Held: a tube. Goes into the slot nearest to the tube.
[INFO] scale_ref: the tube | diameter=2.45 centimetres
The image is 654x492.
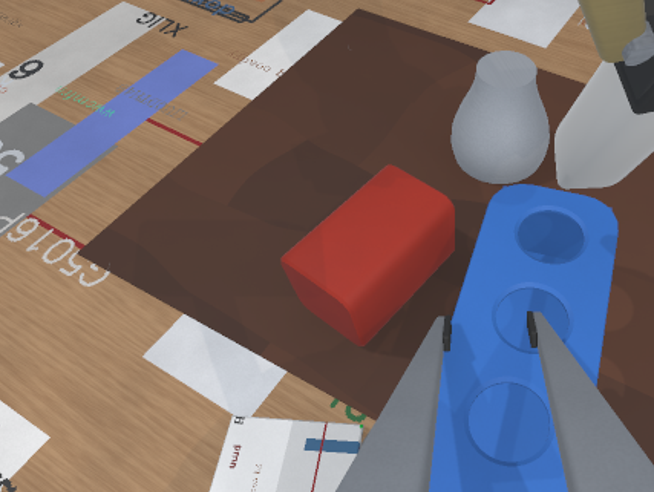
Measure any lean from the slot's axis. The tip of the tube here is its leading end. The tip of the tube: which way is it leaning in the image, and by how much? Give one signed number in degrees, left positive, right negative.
14.6°
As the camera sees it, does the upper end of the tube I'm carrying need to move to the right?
No
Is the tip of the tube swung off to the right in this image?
No.
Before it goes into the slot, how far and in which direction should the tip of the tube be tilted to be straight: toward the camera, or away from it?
16.1° toward the camera
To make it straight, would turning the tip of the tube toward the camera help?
Yes
